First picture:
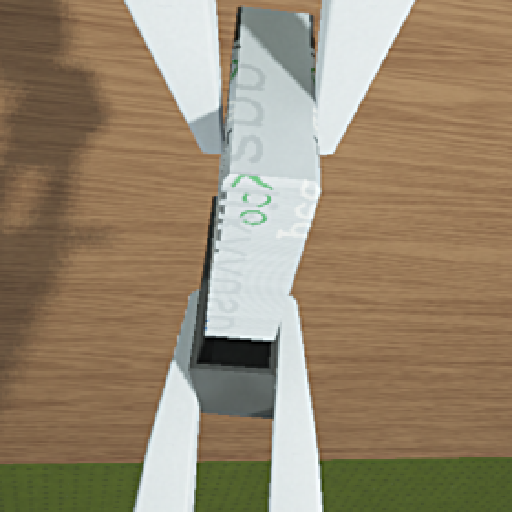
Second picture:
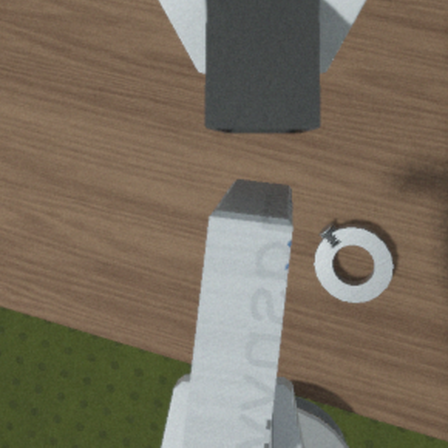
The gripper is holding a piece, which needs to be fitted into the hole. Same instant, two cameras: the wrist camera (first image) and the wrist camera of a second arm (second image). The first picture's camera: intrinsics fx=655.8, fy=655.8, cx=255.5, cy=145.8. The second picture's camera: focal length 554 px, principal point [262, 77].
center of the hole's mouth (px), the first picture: [241, 277]
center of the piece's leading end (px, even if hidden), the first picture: [243, 254]
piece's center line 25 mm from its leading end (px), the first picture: [256, 185]
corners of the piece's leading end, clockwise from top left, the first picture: [221, 183], [272, 187], [269, 337], [209, 333]
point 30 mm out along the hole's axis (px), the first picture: [237, 212]
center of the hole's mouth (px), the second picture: [262, 131]
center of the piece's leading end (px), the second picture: [258, 195]
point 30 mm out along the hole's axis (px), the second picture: [262, 284]
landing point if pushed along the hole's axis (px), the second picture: [258, 131]
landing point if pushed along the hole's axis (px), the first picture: [245, 279]
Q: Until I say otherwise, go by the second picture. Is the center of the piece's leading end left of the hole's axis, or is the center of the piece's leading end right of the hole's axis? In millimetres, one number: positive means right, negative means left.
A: -0.8
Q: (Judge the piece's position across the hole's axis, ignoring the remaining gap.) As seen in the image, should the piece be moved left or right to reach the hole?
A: Right
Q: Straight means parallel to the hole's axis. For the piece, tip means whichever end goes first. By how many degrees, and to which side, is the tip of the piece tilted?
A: 6° to the right
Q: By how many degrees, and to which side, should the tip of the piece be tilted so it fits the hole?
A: 6° to the left
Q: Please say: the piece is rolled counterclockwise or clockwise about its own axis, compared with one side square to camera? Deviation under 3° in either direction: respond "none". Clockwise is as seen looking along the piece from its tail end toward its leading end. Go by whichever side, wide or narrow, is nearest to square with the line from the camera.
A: none
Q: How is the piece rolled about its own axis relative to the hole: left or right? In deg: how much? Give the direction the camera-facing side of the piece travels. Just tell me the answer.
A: 3° left
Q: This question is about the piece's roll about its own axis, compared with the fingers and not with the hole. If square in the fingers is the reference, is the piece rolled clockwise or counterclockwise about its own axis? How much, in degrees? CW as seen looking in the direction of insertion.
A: 1° clockwise
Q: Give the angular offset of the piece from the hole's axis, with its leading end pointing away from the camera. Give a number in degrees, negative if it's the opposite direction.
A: -5
